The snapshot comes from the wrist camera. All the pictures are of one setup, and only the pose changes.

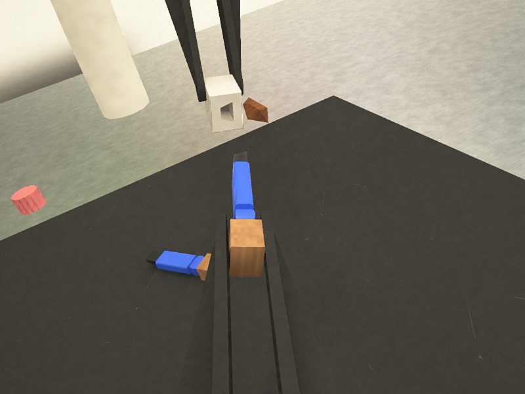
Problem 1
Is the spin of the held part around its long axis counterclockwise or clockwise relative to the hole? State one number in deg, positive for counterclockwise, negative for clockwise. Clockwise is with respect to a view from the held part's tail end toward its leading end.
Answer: -6.7
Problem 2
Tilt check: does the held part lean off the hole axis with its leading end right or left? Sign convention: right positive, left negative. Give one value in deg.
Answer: 10.2
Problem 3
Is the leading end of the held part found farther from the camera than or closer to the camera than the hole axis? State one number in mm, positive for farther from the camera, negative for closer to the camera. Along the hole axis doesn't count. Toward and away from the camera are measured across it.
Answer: 10.8
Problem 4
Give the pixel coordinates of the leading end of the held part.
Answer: [239, 160]
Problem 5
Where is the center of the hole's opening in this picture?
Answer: [227, 112]

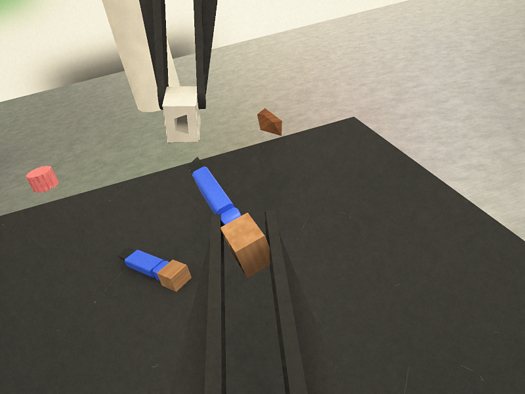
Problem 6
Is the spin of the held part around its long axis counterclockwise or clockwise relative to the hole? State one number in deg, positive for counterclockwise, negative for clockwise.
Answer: 16.6
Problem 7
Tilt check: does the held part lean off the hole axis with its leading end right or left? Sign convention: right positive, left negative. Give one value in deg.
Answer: -21.1
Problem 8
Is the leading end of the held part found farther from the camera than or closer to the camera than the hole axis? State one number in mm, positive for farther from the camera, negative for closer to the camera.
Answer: 7.7
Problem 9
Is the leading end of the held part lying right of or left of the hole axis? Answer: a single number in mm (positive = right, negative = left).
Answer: 9.2
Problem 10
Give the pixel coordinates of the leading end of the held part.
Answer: [195, 167]
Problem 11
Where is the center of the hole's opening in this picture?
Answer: [181, 124]

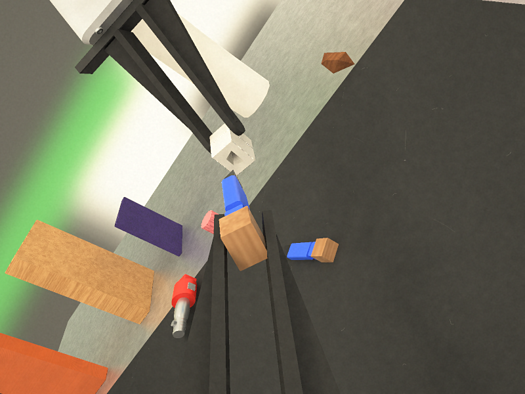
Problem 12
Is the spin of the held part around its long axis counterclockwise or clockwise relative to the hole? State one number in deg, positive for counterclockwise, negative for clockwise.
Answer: -19.0
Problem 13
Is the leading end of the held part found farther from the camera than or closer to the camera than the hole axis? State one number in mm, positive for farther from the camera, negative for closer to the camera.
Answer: -19.3
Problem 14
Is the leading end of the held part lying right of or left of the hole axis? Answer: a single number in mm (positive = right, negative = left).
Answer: -2.7
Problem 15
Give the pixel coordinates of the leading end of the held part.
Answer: [232, 180]
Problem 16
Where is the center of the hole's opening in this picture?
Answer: [233, 159]

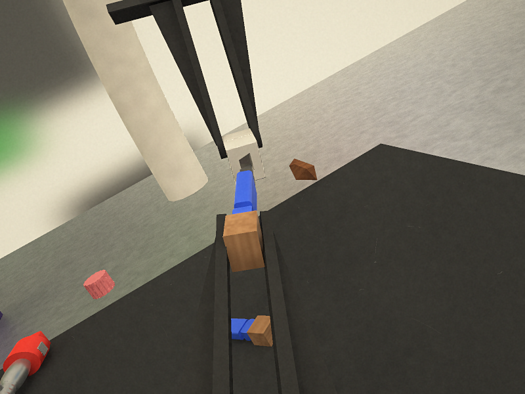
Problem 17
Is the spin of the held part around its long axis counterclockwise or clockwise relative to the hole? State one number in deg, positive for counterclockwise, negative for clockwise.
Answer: -2.8
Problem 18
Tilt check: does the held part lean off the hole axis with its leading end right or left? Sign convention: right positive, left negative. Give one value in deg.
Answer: 9.5
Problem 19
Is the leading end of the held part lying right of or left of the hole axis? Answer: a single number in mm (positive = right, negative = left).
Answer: -1.5
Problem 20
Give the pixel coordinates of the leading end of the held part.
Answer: [247, 174]
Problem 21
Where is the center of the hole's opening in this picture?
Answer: [246, 164]

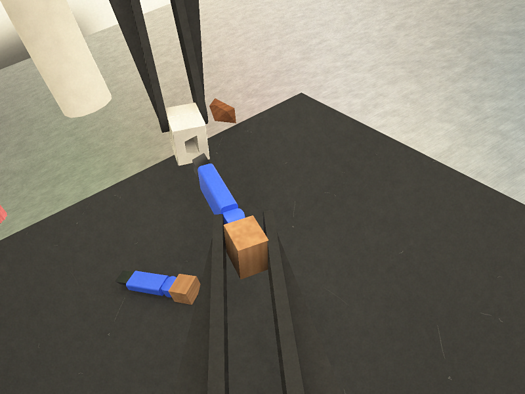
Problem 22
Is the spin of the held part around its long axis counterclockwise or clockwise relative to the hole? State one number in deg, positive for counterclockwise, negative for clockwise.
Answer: 0.0
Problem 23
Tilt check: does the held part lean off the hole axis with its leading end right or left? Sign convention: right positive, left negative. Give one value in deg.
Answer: -4.8
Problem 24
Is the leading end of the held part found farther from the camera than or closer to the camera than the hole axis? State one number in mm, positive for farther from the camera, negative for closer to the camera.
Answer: -0.1
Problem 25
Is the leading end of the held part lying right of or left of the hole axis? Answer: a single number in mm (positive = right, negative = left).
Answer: 0.0
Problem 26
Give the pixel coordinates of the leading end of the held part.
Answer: [198, 163]
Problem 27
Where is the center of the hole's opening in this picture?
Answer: [191, 146]
